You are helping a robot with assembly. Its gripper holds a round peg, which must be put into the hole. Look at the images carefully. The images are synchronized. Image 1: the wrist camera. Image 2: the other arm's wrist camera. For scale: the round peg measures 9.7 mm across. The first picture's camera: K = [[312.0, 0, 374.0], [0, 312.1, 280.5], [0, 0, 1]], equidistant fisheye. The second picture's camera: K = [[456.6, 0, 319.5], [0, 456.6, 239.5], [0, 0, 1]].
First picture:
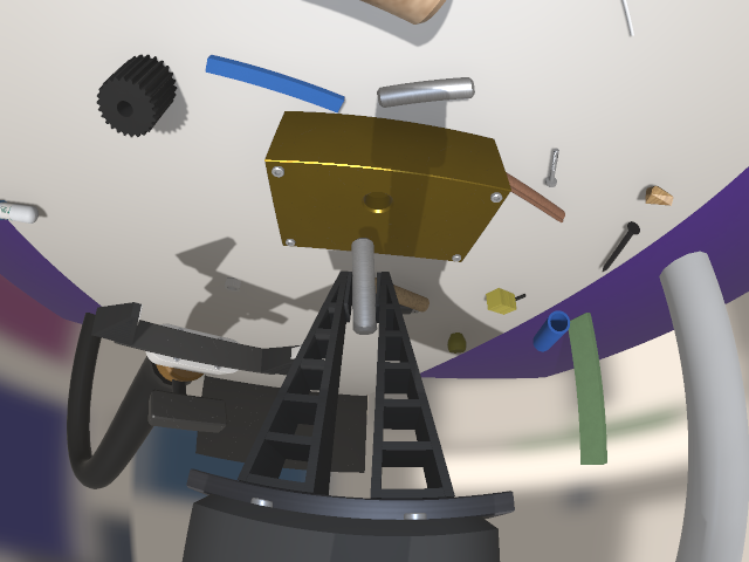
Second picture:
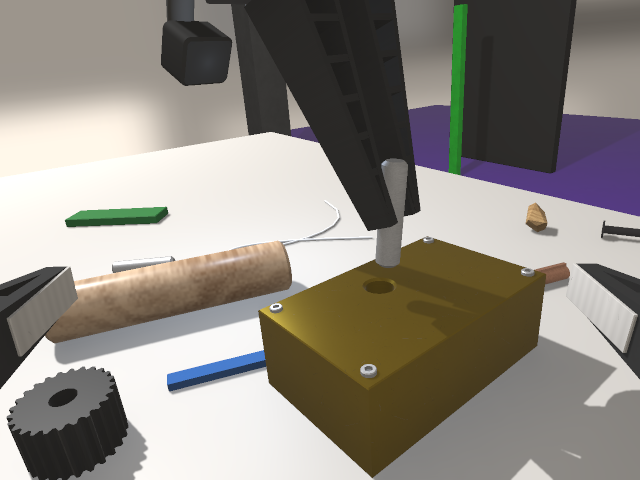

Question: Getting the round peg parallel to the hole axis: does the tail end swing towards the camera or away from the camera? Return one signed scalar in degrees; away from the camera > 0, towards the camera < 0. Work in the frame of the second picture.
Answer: -1
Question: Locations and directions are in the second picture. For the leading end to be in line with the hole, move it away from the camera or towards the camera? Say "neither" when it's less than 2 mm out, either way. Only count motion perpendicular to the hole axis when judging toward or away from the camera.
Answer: Away
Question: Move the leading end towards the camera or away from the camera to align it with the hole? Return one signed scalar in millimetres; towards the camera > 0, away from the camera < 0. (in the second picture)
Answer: -10.7
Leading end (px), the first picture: (362, 241)
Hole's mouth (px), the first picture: (377, 202)
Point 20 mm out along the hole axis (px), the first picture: (376, 238)
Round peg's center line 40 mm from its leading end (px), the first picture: (365, 328)
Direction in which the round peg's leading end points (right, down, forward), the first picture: [-0.04, -0.92, 0.40]
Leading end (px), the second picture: (387, 264)
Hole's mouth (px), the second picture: (379, 285)
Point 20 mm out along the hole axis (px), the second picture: (378, 243)
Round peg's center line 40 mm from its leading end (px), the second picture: (394, 165)
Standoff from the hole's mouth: 15.3 mm
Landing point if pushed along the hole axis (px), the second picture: (388, 297)
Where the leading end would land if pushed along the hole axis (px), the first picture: (364, 215)
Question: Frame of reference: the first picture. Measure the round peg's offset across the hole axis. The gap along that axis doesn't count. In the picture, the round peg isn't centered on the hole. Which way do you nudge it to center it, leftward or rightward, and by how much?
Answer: Rightward, 5.9 mm
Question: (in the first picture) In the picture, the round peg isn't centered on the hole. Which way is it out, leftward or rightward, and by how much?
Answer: Leftward, 5.9 mm
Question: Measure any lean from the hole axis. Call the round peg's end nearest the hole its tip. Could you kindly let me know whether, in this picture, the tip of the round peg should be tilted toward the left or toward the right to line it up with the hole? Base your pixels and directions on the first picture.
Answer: The tip should be tilted toward the right.
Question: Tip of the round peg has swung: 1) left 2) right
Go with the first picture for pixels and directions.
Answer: 1
